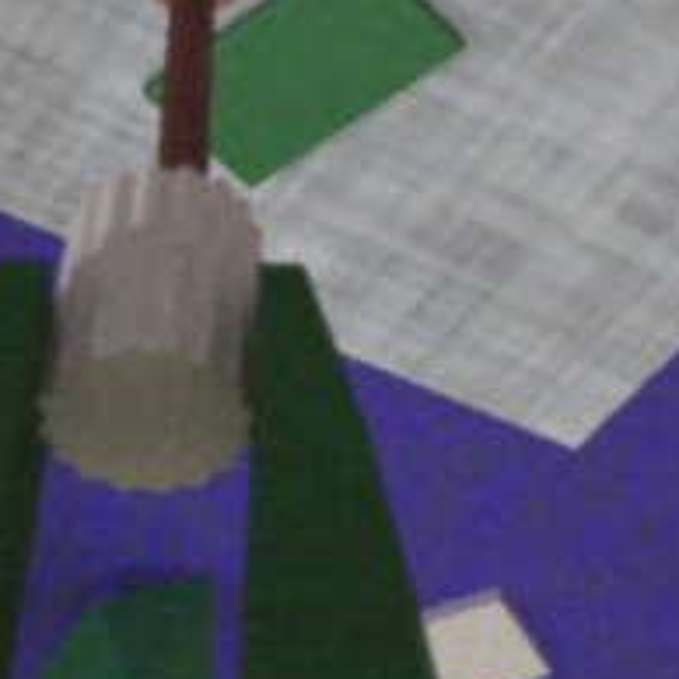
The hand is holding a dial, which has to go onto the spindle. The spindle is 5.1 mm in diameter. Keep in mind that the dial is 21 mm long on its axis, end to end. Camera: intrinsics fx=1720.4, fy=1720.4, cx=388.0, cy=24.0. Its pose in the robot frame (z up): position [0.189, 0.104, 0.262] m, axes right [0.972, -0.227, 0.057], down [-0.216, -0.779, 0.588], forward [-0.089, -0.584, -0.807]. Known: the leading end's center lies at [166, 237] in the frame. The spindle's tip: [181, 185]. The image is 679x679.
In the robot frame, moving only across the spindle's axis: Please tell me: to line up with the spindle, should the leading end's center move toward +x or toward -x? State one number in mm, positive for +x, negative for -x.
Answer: 0.1
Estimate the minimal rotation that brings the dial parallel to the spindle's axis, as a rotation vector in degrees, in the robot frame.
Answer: [0, 2, 0]
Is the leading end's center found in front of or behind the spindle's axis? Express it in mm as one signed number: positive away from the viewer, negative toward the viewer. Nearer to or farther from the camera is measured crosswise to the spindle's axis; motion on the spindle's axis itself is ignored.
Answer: -2.7
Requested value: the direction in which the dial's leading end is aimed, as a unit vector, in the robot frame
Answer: [0.03, -0.01, -1.00]
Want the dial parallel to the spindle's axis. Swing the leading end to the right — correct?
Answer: no
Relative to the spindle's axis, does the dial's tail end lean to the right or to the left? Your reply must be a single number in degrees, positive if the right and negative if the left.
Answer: -1.6
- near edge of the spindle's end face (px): [182, 164]
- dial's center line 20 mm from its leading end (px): [147, 409]
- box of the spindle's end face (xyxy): [154, 164, 208, 204]
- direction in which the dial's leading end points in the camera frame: [-0.03, -0.59, 0.81]
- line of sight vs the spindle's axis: 41.4 deg
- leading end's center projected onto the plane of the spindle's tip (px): [171, 162]
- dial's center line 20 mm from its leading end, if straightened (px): [154, 409]
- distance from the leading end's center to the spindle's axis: 2.9 mm
